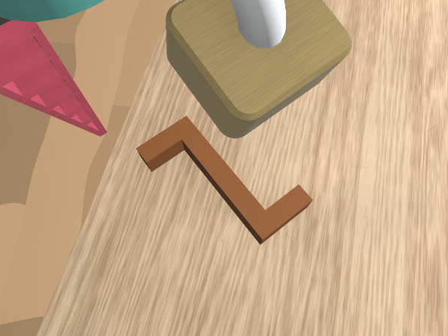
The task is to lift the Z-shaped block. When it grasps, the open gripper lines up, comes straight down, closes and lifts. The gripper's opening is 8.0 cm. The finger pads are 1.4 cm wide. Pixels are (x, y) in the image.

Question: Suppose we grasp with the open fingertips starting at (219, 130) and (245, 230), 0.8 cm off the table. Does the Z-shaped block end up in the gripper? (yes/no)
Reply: no
